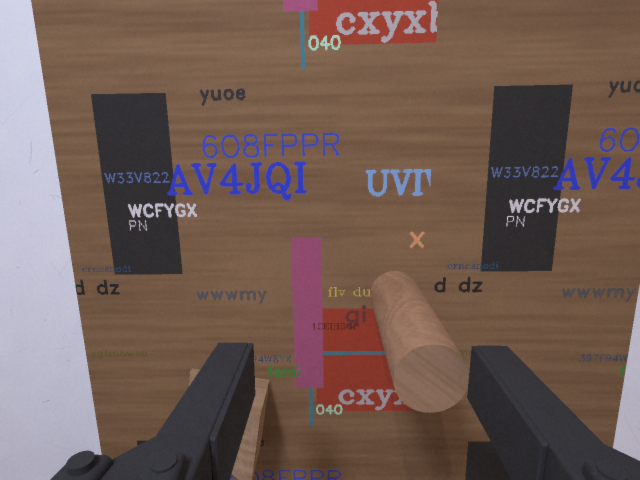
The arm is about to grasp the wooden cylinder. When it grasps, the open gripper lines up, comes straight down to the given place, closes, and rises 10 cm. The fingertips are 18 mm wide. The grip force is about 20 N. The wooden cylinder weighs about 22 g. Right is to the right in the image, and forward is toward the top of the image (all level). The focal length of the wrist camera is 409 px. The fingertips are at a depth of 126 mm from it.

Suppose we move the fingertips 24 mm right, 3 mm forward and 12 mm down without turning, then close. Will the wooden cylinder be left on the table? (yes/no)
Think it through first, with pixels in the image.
Open fingertips: (331, 343) and (529, 346)
Their height above the table: 70 mm
Way in: clear.
The fingers overlap it by 8 mm from their tips.
Width at the pads: 23 mm
Once gripped, the pads press on it head-on.
Weight: about 22 g
Center of mass: (408, 326), 6 mm horizontally from the middle of where it's gripped
The pads can hold that.
Answer: no

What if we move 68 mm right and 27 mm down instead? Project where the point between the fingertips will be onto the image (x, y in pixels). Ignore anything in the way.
(541, 333)

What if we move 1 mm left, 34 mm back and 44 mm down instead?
(349, 388)
